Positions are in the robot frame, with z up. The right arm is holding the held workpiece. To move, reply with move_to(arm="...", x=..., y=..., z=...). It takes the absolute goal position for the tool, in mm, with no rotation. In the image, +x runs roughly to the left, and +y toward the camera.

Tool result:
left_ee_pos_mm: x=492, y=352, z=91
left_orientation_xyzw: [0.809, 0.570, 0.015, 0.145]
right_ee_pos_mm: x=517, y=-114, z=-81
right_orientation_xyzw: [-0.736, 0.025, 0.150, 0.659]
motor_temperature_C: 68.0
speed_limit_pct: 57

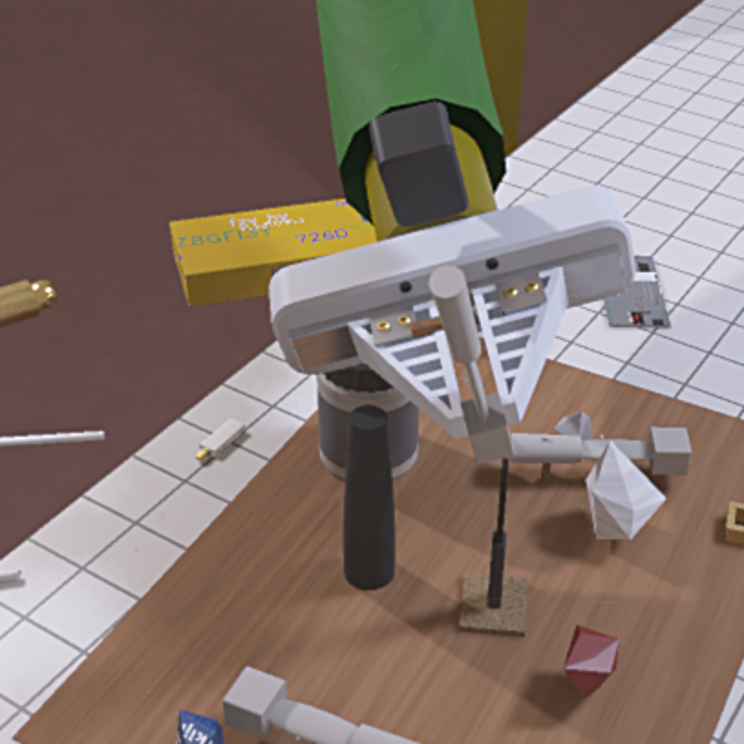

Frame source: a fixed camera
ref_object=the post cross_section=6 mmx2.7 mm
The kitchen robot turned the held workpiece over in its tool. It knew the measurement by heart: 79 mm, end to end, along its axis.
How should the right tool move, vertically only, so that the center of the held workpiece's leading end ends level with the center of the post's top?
move_to(arm="right", x=517, y=-114, z=-89)
